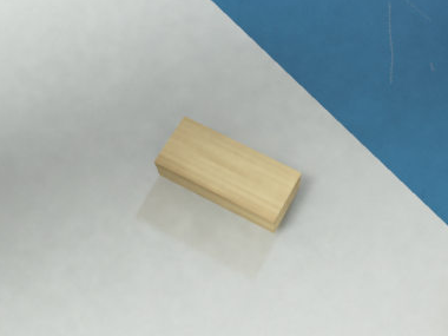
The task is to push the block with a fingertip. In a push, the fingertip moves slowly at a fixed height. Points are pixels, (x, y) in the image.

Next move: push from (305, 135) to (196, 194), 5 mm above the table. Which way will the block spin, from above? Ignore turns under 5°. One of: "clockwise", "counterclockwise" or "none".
clockwise
